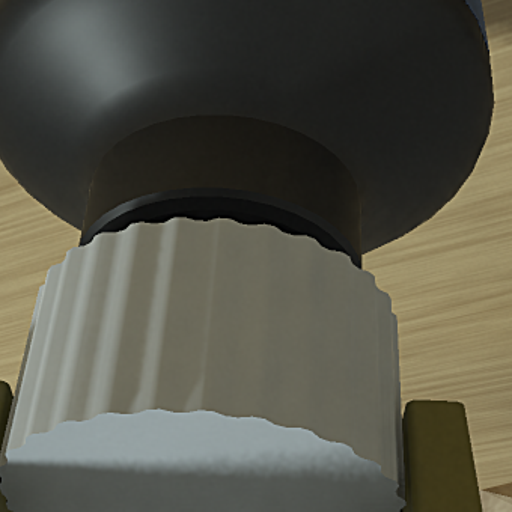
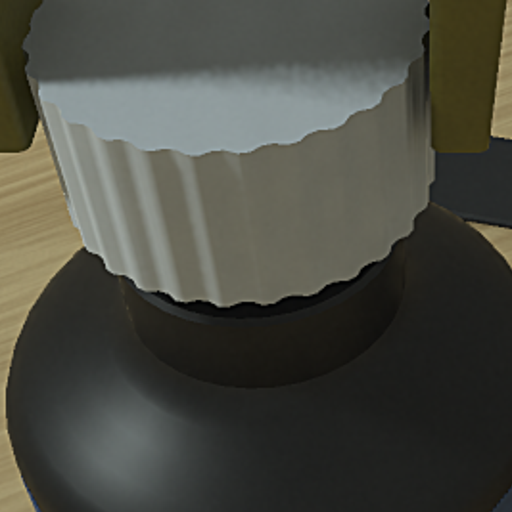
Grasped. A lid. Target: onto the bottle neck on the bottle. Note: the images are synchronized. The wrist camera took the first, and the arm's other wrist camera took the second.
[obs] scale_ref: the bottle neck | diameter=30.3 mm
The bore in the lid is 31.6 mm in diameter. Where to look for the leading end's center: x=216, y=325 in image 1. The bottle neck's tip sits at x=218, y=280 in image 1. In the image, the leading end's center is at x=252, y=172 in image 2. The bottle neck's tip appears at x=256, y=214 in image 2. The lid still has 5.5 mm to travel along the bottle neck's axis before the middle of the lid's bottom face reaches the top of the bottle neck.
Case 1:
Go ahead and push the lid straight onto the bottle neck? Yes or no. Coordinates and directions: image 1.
Yes. It's lined up and straight, so push it straight on.

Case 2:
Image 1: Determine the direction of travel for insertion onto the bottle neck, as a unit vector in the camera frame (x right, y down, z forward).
[0.05, -0.71, 0.70]

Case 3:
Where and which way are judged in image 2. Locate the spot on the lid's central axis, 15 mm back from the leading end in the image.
x=233, y=50

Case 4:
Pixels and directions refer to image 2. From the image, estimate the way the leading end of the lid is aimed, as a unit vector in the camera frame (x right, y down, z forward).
[0.01, 0.66, 0.75]

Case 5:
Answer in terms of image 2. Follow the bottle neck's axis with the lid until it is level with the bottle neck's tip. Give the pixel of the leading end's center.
x=258, y=211

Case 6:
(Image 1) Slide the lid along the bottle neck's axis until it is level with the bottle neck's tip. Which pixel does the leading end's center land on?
x=220, y=279
